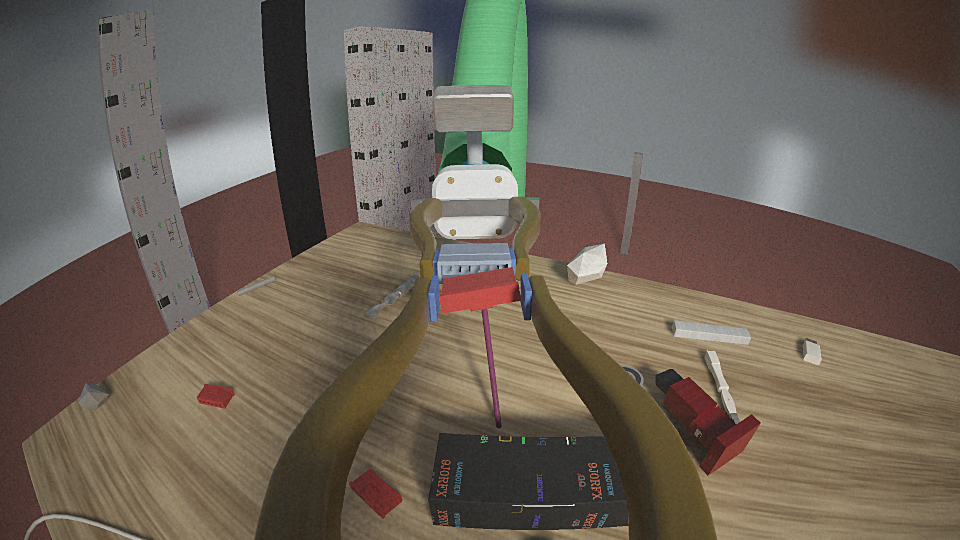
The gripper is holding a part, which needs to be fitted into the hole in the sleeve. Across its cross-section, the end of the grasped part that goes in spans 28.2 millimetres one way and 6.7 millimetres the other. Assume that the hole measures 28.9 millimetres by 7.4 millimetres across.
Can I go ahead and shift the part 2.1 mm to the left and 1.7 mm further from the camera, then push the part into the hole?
No. Turn the part 9° clockwise, as seen from its rear end. Then make that move, and push it straight in.
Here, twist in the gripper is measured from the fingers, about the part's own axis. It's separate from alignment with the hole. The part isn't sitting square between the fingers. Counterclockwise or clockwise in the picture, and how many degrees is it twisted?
Counterclockwise, 9°
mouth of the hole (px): x=474, y=272
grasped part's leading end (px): x=479, y=279
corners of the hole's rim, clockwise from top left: x=440, y=265, x=507, y=264, x=507, y=279, x=441, y=281
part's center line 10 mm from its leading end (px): x=479, y=290
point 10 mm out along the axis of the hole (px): x=474, y=282
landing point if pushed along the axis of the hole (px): x=479, y=269
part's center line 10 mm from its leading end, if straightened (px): x=479, y=290
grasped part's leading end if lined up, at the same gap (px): x=474, y=283
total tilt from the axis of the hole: 0°
